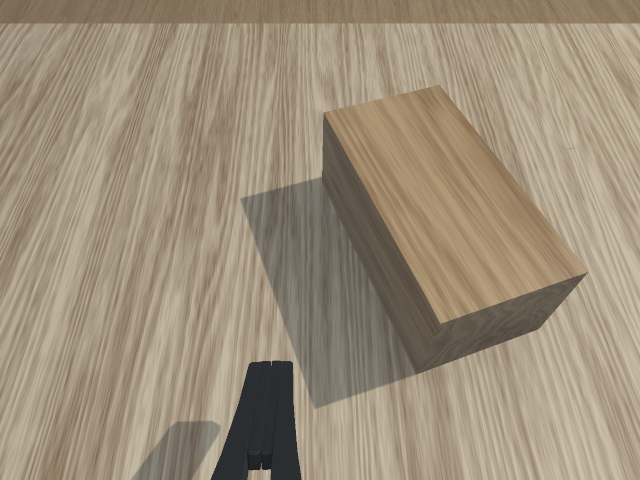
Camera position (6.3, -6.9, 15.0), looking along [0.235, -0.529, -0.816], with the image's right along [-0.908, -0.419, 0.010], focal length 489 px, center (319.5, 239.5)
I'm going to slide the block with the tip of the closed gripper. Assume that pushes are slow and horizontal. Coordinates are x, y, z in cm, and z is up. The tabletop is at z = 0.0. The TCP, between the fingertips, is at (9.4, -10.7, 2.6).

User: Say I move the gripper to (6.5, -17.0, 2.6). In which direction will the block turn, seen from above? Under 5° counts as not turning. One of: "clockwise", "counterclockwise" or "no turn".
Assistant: counterclockwise

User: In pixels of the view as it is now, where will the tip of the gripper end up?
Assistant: (443, 230)

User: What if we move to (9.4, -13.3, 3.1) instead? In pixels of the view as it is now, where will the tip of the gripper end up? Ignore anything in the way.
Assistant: (313, 279)

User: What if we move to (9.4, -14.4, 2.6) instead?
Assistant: (329, 259)
